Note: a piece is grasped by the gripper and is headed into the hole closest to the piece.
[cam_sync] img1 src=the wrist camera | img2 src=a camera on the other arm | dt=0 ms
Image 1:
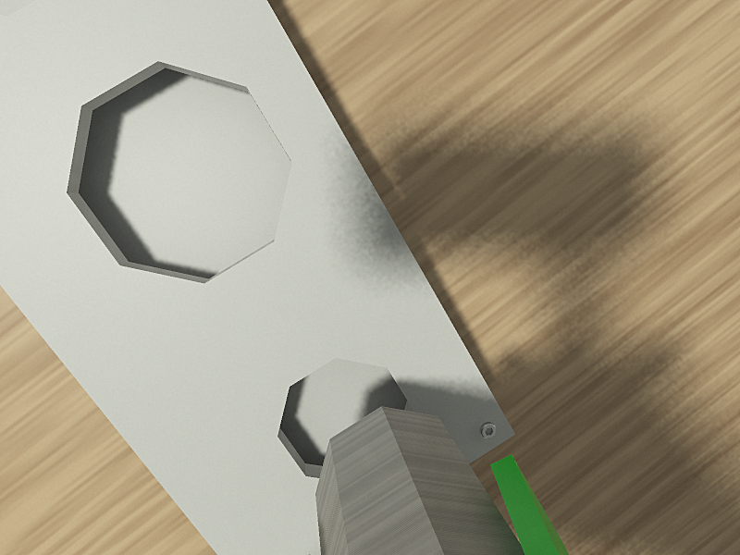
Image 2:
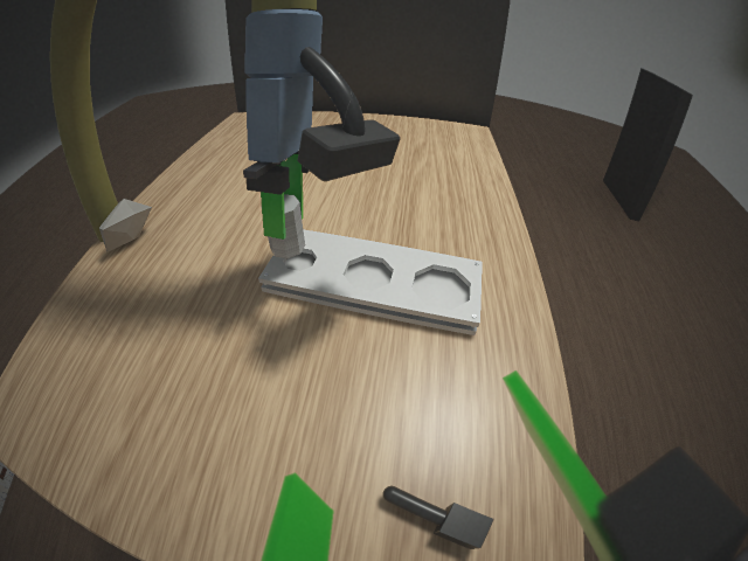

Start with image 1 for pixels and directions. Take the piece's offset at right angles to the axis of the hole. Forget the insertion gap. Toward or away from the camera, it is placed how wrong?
Too far away from the camera
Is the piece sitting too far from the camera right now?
Yes
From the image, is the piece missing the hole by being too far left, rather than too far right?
No
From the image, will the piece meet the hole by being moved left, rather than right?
Yes
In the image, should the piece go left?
Yes
